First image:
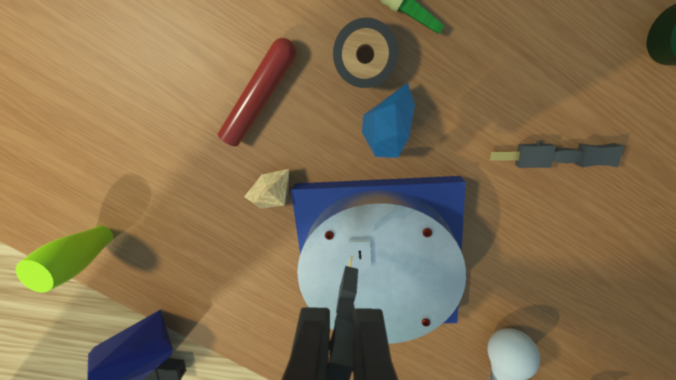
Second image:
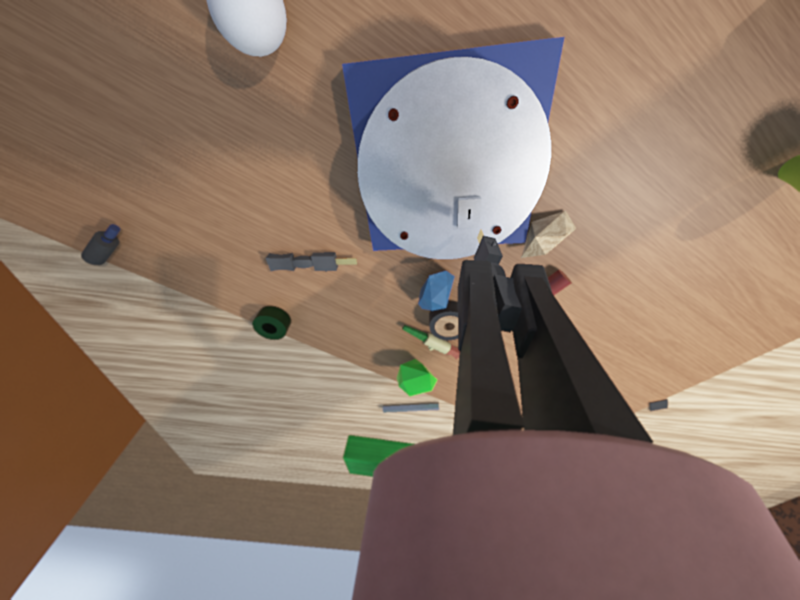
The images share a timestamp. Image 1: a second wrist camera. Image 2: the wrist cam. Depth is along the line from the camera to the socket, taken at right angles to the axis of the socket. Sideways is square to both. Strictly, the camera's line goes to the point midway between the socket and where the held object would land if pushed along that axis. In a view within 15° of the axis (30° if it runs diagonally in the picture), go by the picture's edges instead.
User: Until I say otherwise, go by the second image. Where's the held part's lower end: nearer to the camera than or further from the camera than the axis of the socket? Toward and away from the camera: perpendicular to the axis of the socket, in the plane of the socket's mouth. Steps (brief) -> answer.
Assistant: The second image: tip at [479, 233], socket at [469, 214]
The first image: tip at [350, 259], socket at [360, 255]
Let g be the gap along the axis, d the offset away from the second image's camera, and s the offset to the right in the second image
s ≈ 1.8 mm
In the second image it looks 10.8 mm out along the axis: 0.41 g + 0.91 d - 0.01 s = 10.8
In the first image it looks 2.4 mm out along the axis: 0.54 g - 0.76 d + 0.37 s = 2.4
Solving: g = 12.2 mm, d = 6.4 mm
=> further

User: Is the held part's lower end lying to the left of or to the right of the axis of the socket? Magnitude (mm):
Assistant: right, 1.8 mm
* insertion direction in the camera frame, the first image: [0.09, -0.35, 0.93]
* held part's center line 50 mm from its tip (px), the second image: [498, 292]
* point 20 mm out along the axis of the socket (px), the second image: [474, 231]
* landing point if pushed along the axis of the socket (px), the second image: [475, 223]
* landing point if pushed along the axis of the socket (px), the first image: [352, 246]
